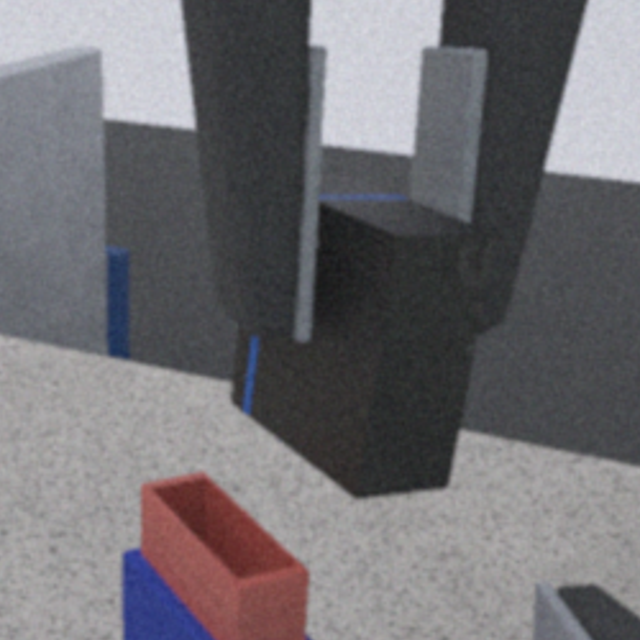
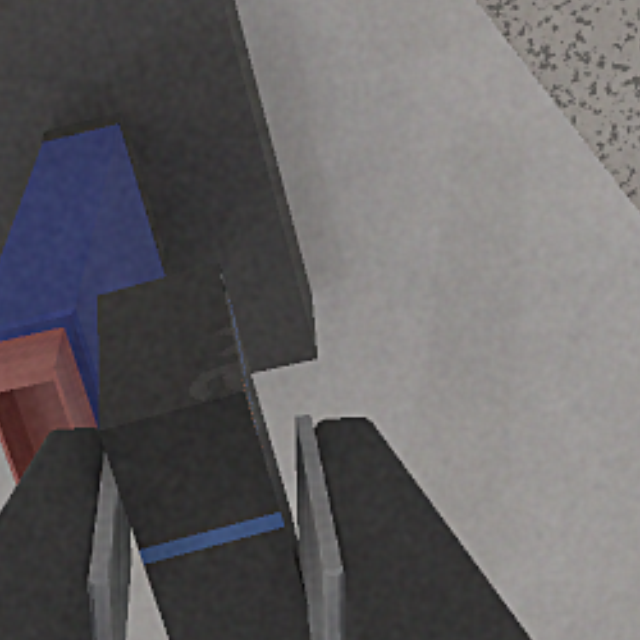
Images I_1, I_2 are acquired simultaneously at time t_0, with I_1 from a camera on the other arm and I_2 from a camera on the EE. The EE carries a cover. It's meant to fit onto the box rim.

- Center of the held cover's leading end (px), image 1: (332, 444)
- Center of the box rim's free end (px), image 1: (220, 524)
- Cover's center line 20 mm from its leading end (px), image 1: (354, 300)
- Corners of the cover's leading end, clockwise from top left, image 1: (229, 404), (313, 397), (448, 489), (355, 501)
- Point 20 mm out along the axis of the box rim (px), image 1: (224, 376)
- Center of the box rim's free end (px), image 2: (52, 476)
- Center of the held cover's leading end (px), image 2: (197, 405)
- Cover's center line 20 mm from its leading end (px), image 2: (209, 493)
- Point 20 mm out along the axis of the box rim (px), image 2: (30, 573)
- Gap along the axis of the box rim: 4.1 mm
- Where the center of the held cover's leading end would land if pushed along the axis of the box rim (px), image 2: (198, 388)
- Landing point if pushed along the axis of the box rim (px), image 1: (330, 471)

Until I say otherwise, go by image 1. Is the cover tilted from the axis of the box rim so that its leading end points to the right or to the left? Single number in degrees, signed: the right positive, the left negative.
-4

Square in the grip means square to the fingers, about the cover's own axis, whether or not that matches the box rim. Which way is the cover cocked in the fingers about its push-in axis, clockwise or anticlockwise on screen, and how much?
anticlockwise, 13°

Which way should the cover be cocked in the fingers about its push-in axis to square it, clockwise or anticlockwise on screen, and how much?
clockwise, 13°

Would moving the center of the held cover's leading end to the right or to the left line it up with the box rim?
Left

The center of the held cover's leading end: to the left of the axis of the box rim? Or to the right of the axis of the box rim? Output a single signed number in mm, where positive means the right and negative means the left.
13.9

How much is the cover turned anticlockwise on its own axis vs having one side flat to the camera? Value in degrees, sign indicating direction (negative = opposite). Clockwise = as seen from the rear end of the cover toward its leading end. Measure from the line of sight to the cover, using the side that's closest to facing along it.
35

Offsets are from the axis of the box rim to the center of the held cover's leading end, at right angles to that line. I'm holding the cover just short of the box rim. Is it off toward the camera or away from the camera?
It's off away from the camera.

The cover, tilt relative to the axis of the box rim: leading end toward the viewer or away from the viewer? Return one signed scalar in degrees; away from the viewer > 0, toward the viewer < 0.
-4

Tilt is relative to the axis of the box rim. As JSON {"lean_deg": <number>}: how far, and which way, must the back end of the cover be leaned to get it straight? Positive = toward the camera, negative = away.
{"lean_deg": 4}

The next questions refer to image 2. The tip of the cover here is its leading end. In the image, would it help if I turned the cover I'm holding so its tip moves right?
Yes

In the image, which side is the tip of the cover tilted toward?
Left

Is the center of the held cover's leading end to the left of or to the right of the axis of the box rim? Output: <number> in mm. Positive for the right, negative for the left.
15.7

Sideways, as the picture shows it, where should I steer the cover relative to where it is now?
Further left
